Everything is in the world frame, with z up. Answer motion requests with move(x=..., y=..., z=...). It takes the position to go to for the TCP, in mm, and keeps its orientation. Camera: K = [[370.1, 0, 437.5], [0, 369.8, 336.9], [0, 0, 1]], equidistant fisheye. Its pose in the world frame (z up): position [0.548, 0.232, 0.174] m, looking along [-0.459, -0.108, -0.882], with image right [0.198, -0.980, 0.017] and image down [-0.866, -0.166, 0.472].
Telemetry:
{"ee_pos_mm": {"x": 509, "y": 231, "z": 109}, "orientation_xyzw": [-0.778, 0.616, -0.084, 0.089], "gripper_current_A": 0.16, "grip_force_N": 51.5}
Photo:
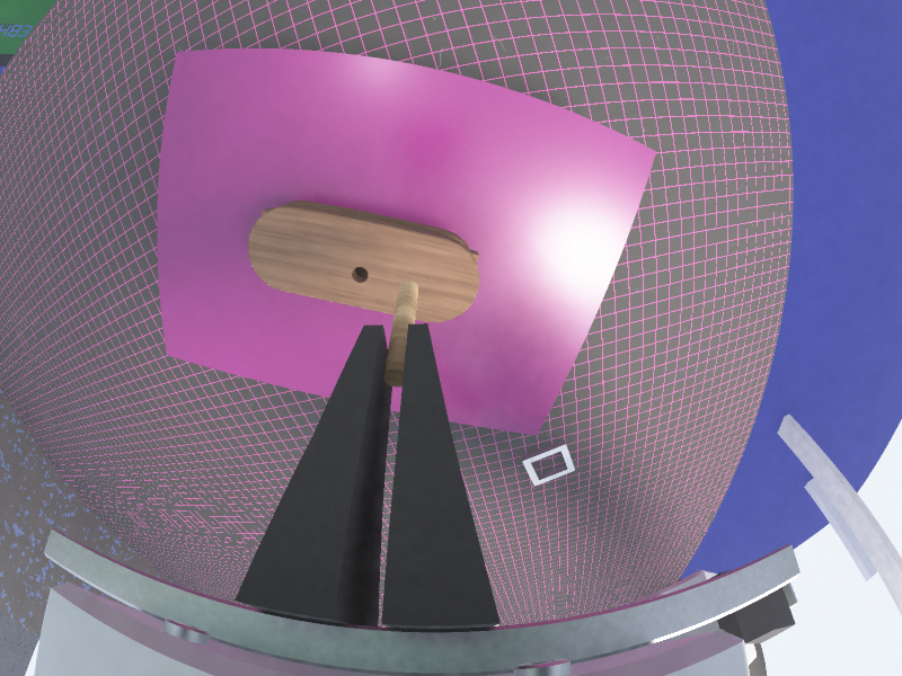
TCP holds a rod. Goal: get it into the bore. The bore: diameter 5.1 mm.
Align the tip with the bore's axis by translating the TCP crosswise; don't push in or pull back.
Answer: move(x=504, y=246, z=109)
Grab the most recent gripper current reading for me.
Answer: 0.16 A
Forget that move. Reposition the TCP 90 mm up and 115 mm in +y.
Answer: move(x=509, y=346, z=199)
